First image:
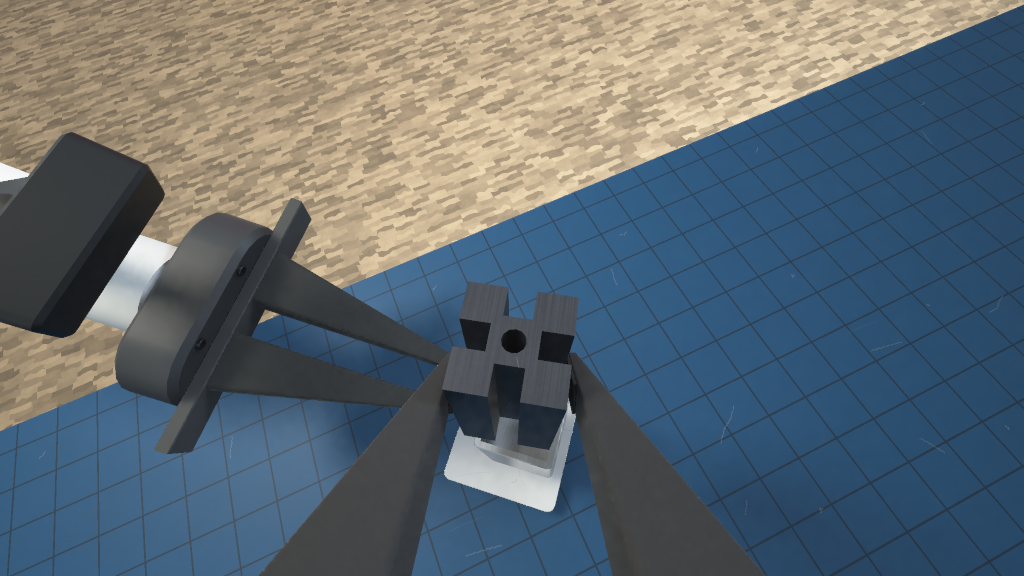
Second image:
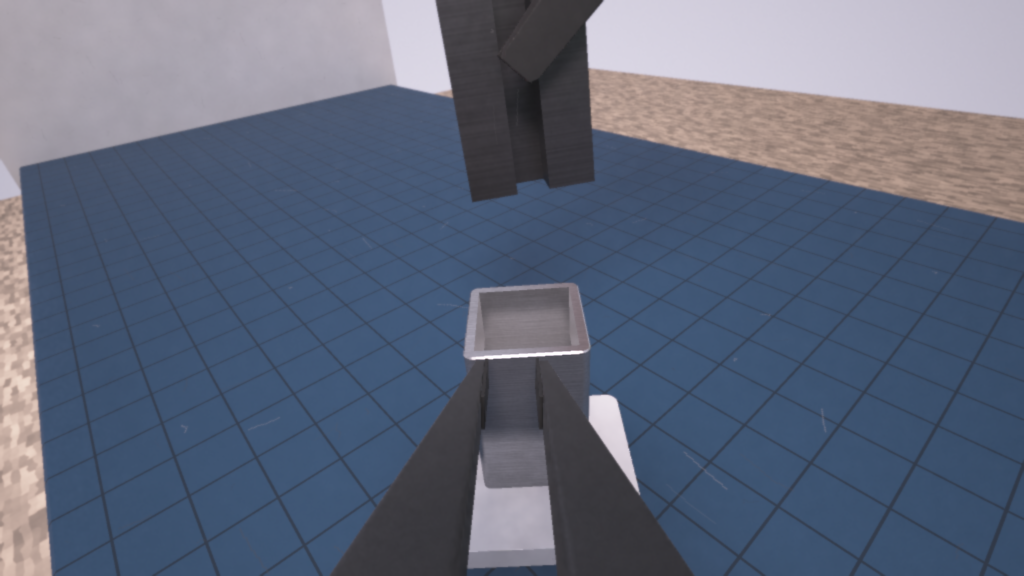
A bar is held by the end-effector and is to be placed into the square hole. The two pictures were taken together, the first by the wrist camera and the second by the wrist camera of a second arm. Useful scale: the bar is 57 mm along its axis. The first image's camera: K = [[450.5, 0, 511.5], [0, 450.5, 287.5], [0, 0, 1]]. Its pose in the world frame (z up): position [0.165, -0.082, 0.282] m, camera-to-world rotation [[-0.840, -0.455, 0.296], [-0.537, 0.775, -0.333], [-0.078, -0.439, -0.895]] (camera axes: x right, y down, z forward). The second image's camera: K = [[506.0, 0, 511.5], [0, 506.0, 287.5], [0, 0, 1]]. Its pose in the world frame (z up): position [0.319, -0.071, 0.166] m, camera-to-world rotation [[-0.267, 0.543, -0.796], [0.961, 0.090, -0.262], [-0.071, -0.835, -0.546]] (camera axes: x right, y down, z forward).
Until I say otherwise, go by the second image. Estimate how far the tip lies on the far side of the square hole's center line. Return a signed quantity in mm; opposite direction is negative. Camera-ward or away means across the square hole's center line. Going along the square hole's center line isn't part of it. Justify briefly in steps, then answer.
Tip at [524, 174], square hole at [525, 316]
Gap along the axis ≈ 46.9 mm
Pushed straight in, it lands at [533, 316]
Its miss has a component of 0.1 px towards the camera
Scale that way ≈ 1.88 px/mm
Offset = 0.1 / 1.88 = 0.1 mm
Final answer: -0.1
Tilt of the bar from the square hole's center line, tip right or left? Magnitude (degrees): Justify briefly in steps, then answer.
Tip at [524, 174]
30 mm back along its center line: [509, 51]
If it were straight, that would be at [517, 51]
The difference has a component of 8.1 px left
At about 4.26 px/mm, that's 8.1 / 4.26 = 1.9 mm
Its top leans asin(1.9 / 30) = 4° that way, so its tip points right
Final answer: 4° right
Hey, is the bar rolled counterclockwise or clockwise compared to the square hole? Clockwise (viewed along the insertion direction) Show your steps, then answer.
Across its tip, its midline runs from [468, 183] to [579, 164]
Matched to the square hole, that would run from [468, 181] to [581, 166]
So it's rolled about 7° counterclockwise
Final answer: Counterclockwise
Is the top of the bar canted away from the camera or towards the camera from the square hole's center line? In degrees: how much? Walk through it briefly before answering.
If it were straight, the bar would be seen about 69° from end-on
It's seen about 73° from end-on
Its top leans 73 - 69 = 4° away from the camera, so its tip points towards the camera
Final answer: 4° away
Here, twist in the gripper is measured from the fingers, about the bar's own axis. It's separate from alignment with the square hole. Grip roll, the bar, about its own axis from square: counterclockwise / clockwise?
Clockwise
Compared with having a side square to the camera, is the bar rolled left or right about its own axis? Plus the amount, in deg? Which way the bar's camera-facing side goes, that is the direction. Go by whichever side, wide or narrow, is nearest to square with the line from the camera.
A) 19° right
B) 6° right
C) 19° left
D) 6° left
B
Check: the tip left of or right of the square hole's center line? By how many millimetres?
2.5 mm right
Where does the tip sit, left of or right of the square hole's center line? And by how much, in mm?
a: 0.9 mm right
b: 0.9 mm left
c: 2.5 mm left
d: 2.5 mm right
d
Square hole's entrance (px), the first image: [522, 417]
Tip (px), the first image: [513, 400]
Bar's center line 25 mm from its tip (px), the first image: [513, 379]
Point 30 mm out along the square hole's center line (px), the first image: [518, 403]
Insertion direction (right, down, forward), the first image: [0.08, 0.44, 0.90]
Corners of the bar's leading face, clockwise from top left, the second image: [466, 168], [567, 151], [594, 181], [472, 202]
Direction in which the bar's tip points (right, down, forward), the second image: [0.13, 0.86, 0.49]
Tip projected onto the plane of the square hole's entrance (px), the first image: [521, 422]
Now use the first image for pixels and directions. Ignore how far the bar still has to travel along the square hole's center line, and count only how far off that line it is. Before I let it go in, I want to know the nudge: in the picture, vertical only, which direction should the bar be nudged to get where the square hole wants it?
Up
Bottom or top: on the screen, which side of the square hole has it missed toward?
bottom
